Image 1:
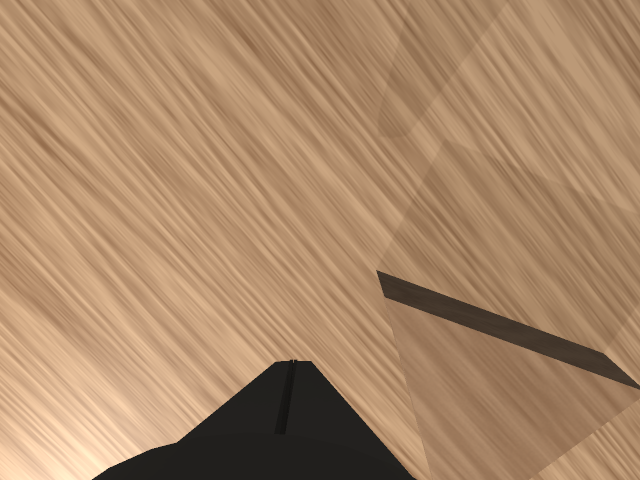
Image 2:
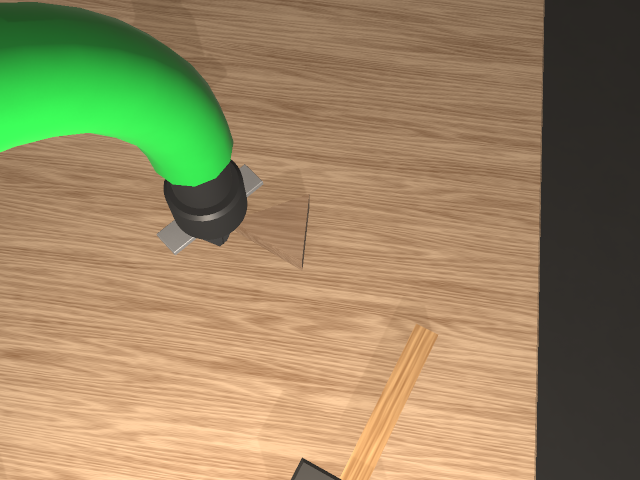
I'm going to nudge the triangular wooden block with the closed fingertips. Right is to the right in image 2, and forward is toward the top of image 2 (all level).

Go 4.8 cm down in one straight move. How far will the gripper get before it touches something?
About 3.7 cm
